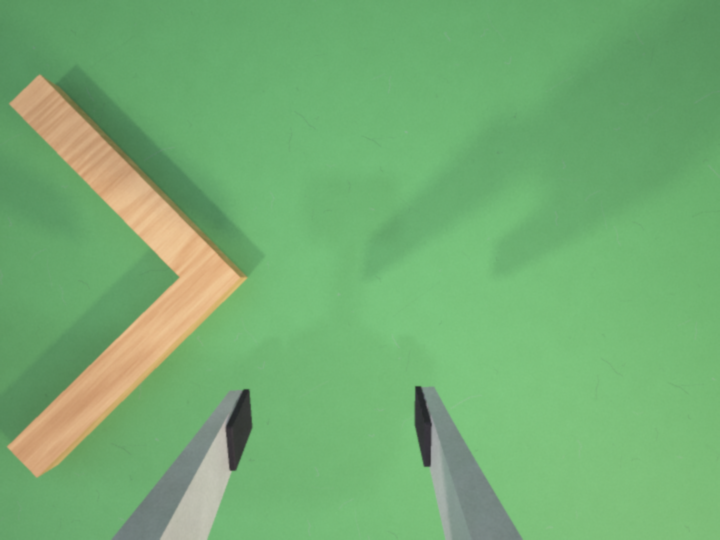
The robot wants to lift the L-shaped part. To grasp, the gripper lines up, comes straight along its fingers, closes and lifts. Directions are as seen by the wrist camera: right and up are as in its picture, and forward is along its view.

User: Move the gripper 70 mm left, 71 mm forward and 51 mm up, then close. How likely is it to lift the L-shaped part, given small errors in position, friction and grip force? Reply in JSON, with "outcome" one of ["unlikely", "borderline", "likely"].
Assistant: {"outcome": "likely"}
